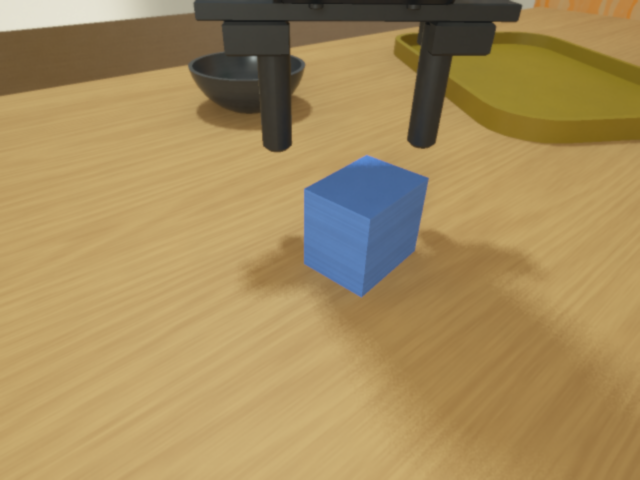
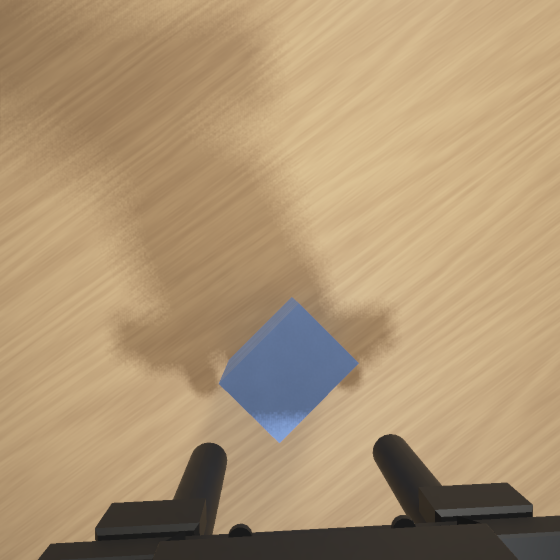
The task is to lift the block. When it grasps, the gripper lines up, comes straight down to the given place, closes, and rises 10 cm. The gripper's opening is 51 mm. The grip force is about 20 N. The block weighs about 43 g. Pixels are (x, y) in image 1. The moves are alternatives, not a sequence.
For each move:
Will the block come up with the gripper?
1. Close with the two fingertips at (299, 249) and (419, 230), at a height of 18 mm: No.
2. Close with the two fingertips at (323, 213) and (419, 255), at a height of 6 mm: Yes.
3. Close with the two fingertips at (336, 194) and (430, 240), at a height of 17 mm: Yes.
